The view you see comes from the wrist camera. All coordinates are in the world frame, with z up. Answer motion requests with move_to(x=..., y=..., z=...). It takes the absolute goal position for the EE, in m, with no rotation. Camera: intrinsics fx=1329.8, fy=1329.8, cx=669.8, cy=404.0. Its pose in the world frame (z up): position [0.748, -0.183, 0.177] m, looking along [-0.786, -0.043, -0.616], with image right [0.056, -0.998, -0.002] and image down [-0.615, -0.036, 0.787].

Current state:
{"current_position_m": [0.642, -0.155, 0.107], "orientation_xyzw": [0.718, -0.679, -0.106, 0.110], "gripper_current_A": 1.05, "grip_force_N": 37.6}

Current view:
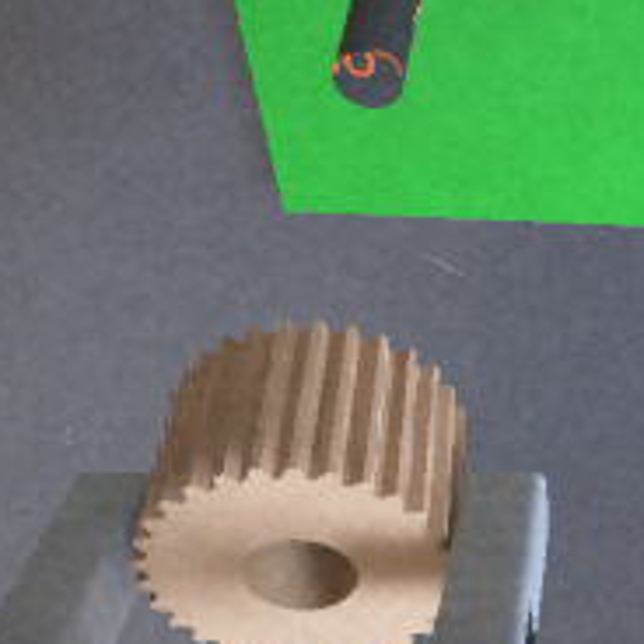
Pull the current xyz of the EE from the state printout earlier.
[0.642, -0.155, 0.107]
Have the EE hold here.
move_to(x=0.642, y=-0.155, z=0.107)
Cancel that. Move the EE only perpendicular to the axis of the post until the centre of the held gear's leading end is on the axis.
move_to(x=0.645, y=-0.153, z=0.107)
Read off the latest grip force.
37.6 N
